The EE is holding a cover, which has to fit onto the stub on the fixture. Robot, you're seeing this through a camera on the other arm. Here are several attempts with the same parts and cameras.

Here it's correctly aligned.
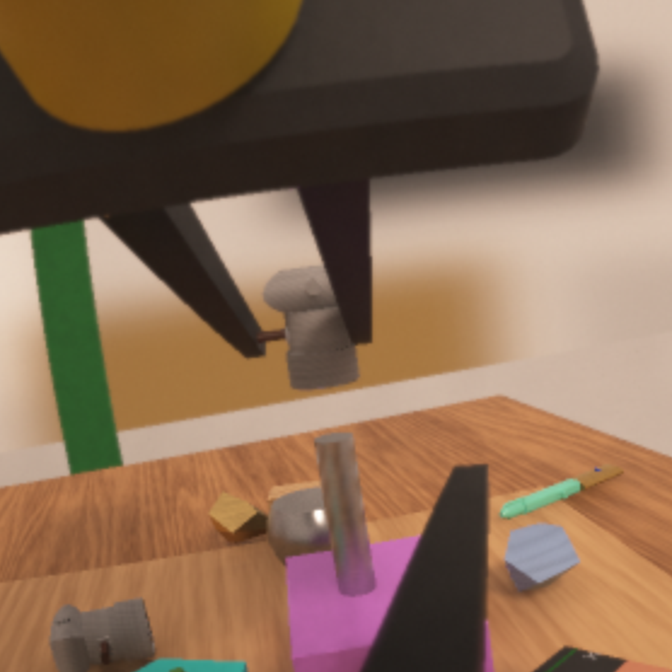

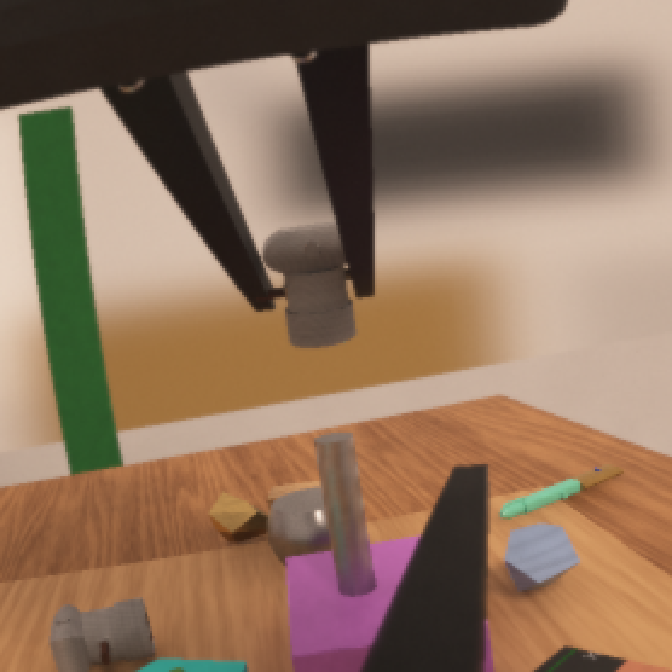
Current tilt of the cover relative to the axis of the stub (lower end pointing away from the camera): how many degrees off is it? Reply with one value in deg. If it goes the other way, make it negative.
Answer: 8.6
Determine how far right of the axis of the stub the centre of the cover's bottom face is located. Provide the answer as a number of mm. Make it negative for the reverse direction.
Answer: 1.2
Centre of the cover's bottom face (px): [323, 337]
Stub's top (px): [333, 437]

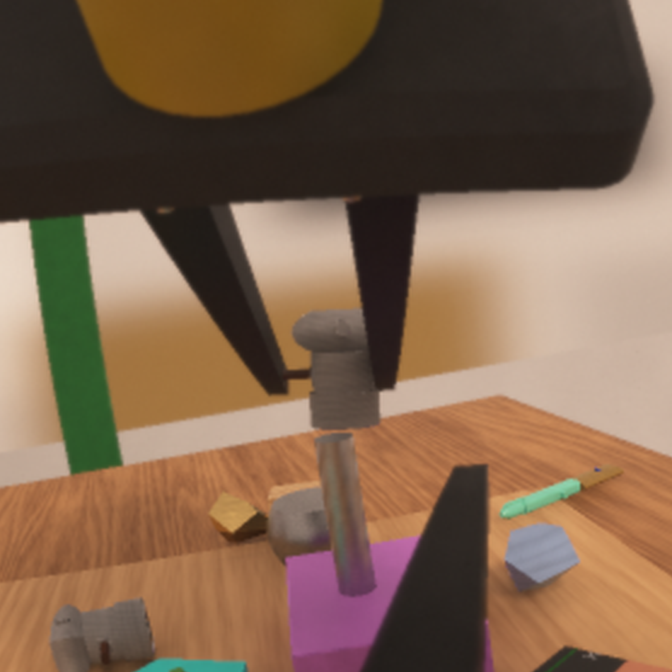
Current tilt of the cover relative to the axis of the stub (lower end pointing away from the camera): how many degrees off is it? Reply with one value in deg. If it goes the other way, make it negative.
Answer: -5.6
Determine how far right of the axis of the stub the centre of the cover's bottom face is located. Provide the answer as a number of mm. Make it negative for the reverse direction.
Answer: 4.5
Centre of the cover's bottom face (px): [345, 425]
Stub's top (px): [333, 437]

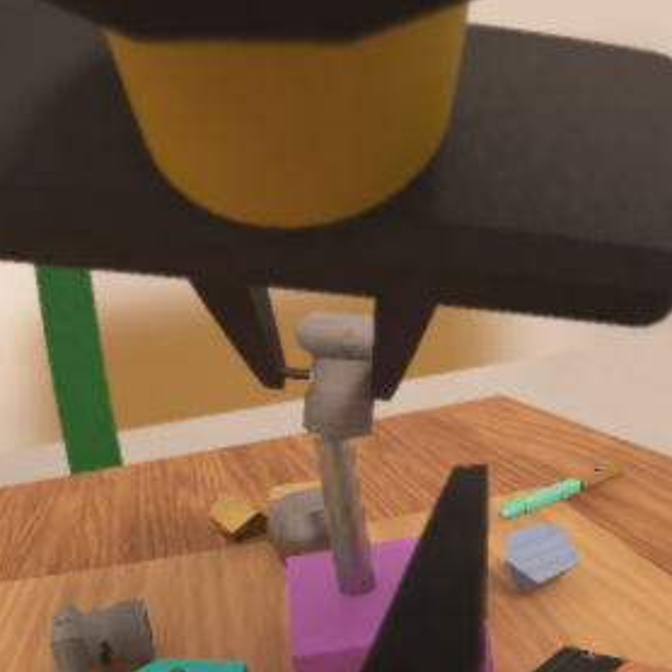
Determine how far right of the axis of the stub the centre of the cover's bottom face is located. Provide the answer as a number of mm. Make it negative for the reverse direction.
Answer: 1.5
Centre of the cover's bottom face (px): [337, 429]
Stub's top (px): [333, 437]

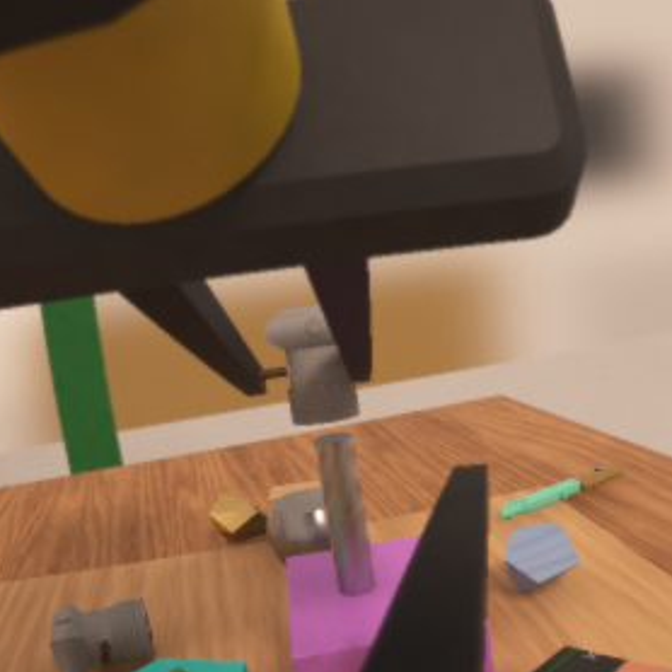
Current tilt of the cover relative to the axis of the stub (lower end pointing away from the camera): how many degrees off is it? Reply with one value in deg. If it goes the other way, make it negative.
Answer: -4.7
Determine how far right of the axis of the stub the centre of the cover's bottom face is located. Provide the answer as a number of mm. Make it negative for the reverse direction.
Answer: -1.4
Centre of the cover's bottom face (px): [326, 418]
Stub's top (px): [333, 437]

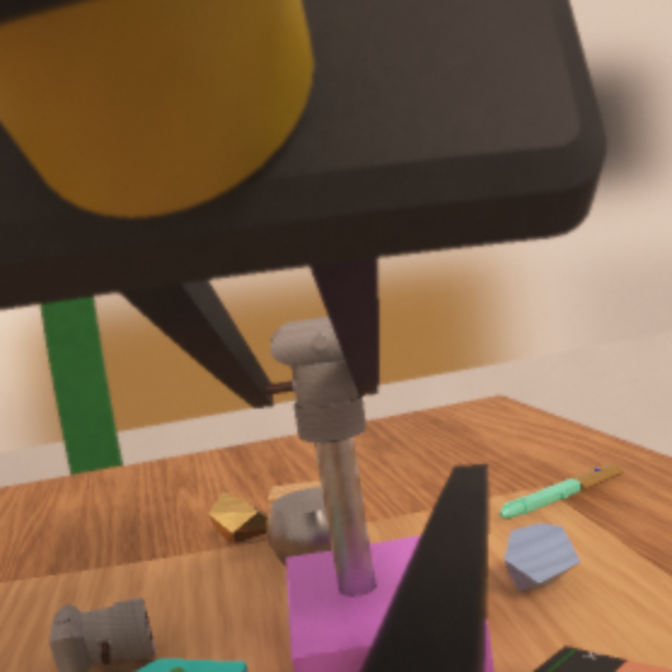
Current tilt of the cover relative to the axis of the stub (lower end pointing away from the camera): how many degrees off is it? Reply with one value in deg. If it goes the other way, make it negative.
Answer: 0.0
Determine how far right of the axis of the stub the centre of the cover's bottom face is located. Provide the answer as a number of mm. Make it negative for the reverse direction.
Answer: 0.0
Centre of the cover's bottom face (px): [332, 433]
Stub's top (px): [333, 437]
